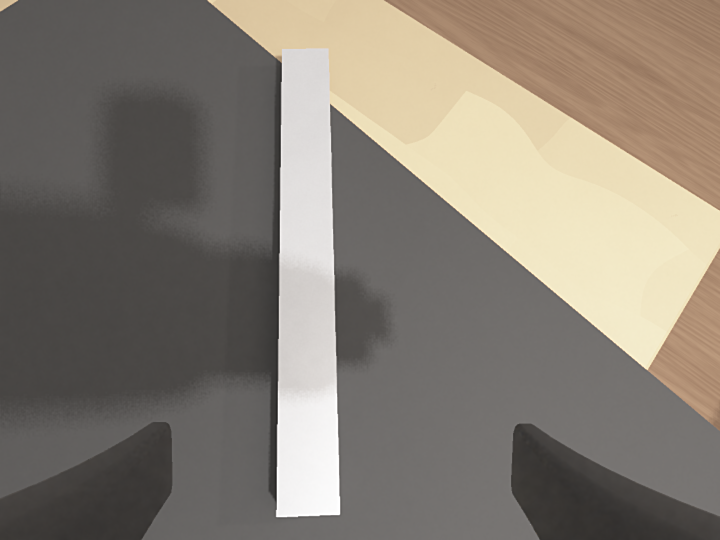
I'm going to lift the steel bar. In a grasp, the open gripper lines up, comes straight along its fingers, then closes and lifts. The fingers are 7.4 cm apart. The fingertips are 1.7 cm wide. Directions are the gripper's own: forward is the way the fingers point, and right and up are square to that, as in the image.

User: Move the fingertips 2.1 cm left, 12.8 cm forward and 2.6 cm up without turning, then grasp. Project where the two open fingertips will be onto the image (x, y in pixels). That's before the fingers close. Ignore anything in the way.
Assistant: (216, 274) and (380, 276)

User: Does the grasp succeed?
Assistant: Yes.

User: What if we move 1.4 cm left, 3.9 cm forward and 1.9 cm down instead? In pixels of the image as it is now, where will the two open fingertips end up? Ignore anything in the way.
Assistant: (167, 457) and (419, 458)

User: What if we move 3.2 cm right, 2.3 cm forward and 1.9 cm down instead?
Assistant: (323, 488) and (600, 488)

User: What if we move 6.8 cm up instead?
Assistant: (165, 136) and (525, 142)
